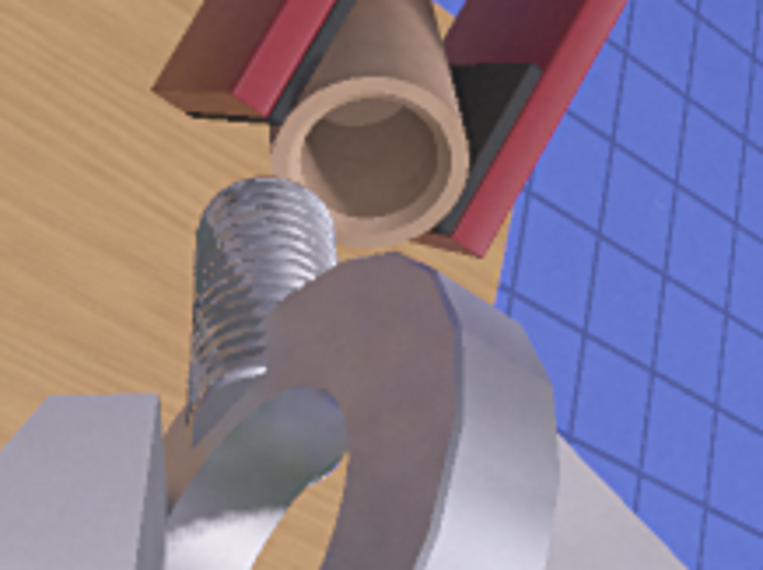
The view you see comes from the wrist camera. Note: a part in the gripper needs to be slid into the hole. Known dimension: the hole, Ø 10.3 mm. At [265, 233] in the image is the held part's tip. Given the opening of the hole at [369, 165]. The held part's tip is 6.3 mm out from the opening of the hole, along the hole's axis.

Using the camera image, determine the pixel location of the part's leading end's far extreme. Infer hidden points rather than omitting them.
[270, 289]

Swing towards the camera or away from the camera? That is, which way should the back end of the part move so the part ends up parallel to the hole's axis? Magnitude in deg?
0°

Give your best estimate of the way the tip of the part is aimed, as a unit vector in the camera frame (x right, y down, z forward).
[-0.01, -0.49, 0.87]

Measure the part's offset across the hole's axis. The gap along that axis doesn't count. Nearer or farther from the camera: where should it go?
nearer

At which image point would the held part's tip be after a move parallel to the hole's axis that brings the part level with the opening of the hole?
[264, 187]

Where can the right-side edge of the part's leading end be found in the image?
[333, 228]

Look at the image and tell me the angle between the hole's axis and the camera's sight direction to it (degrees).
30°

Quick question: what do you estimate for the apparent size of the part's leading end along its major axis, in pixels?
135 px

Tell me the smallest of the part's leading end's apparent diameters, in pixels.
114 px

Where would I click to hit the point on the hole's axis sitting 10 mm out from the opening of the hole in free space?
[379, 238]

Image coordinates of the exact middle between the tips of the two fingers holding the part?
[280, 445]
